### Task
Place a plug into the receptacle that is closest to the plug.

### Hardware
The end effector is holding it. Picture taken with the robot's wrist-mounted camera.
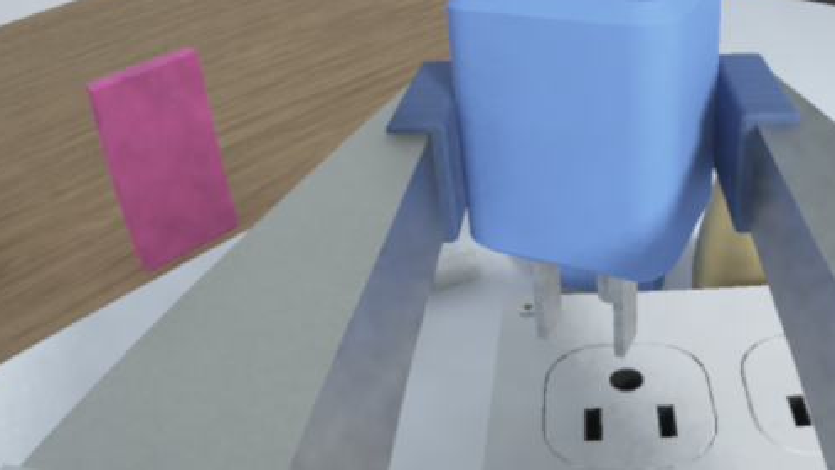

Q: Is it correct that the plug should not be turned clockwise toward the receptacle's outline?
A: Yes

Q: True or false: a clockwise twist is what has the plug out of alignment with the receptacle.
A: True

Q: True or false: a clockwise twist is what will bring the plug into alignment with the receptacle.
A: False

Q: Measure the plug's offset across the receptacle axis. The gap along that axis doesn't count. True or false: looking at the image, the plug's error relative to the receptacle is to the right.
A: False

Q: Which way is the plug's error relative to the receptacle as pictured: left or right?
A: Left
